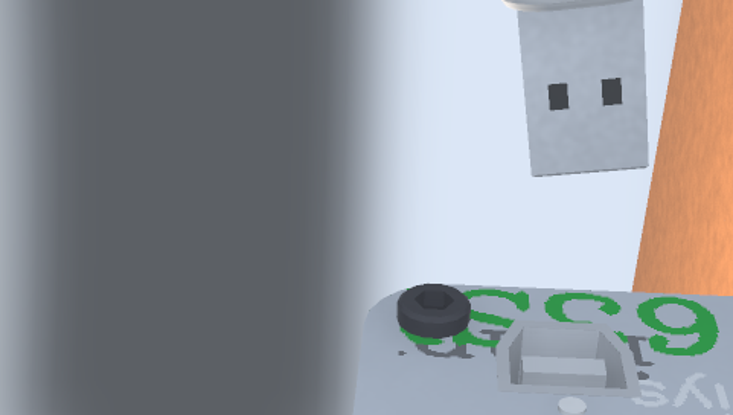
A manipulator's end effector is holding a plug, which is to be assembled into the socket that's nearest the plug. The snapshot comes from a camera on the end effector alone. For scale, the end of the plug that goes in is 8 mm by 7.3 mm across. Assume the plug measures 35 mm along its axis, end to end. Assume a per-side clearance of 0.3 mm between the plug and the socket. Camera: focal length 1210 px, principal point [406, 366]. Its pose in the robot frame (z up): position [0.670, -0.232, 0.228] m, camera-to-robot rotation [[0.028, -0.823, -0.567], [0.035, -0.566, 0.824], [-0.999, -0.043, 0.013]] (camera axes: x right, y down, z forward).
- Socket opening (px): [565, 356]
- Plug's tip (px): [589, 154]
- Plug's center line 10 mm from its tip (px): [580, 14]
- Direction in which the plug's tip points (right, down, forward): [0.13, 0.85, 0.51]
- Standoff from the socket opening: 16 mm
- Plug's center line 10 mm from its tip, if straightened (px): [606, 15]
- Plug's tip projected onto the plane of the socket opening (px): [566, 337]
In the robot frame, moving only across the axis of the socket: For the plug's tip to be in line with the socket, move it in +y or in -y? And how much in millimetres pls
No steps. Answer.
3 mm -y
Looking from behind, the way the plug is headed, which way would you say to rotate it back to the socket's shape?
Counterclockwise.
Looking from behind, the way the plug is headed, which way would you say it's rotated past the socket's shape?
Clockwise.
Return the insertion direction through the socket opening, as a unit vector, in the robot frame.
[-1.00, 0.00, 0.00]
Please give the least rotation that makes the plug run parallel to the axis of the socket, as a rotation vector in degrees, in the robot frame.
[0, 9, -3]
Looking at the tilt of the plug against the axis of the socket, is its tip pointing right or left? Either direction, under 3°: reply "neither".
Right
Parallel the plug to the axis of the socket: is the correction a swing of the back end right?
Yes
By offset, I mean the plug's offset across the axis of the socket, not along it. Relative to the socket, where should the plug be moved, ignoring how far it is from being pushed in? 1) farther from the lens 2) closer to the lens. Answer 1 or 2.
2
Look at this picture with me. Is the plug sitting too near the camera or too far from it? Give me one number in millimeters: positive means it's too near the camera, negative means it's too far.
-3 mm
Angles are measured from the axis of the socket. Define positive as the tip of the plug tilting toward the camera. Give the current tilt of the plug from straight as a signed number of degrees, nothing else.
2
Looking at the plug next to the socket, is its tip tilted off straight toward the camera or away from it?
Its tip is tilted off toward the camera.
